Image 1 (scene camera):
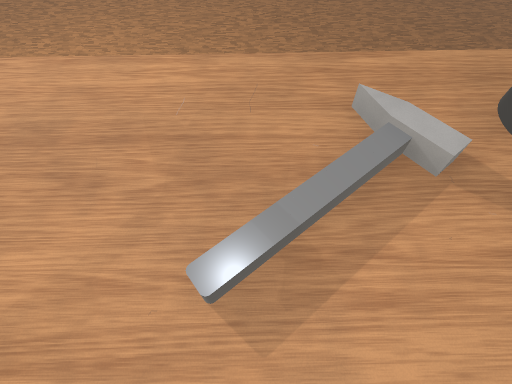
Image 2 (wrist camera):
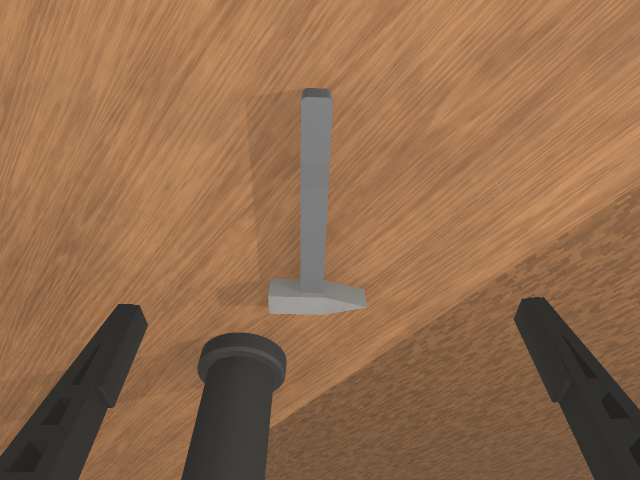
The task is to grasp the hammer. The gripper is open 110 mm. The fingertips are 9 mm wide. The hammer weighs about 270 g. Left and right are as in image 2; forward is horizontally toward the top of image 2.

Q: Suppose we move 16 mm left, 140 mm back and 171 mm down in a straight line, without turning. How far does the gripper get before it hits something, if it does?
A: All the way
